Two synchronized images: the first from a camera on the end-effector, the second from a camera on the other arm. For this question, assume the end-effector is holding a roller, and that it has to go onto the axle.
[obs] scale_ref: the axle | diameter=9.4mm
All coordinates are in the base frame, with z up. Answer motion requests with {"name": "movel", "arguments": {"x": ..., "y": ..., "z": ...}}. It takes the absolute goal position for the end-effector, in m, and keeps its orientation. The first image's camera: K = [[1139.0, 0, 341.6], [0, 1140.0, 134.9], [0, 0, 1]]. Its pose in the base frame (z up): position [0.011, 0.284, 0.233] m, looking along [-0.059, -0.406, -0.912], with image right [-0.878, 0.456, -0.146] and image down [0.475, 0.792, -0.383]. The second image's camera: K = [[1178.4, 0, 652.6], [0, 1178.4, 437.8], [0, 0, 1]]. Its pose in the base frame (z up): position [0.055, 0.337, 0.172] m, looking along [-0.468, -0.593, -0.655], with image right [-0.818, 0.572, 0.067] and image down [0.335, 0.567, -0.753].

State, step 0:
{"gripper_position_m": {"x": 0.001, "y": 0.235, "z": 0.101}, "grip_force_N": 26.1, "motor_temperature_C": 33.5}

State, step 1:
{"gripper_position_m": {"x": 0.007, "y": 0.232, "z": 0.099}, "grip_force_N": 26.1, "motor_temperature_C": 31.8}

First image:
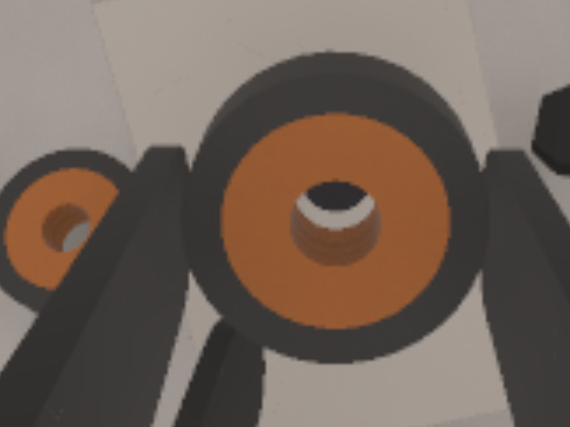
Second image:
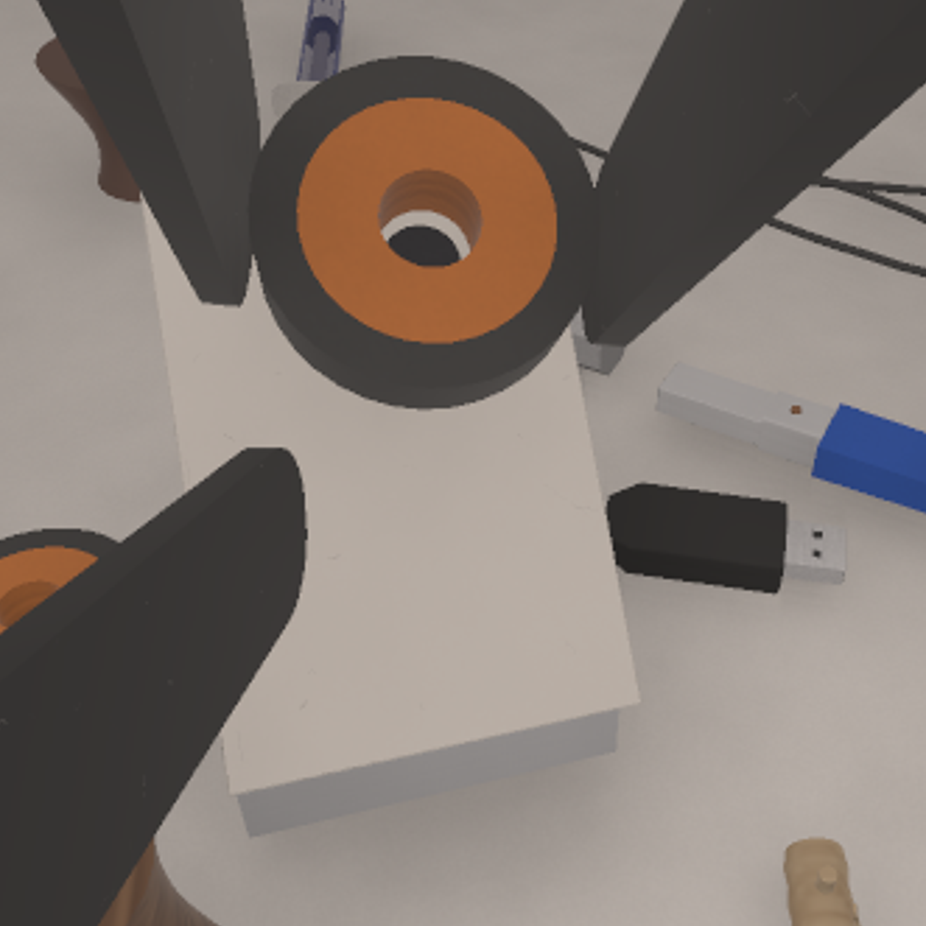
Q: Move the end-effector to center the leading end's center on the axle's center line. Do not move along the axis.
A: {"name": "movel", "arguments": {"x": 0.007, "y": 0.232, "z": 0.099}}
